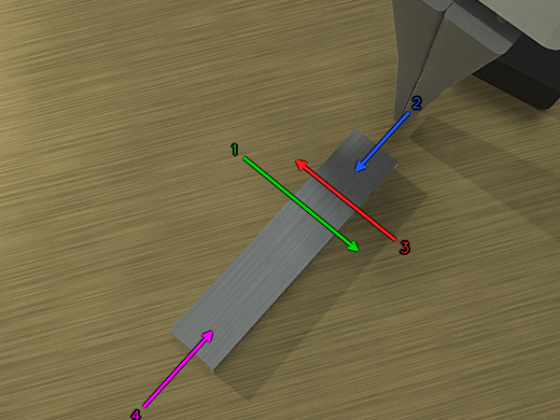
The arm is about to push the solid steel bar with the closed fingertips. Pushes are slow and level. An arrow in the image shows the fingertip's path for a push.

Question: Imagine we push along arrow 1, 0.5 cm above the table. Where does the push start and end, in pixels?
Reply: From [244, 158] to [356, 249]

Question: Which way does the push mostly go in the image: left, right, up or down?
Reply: right

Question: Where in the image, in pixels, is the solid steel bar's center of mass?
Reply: [286, 248]

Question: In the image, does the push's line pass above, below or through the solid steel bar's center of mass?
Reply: Above it

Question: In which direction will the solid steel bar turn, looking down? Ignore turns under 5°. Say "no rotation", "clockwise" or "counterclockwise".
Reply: clockwise
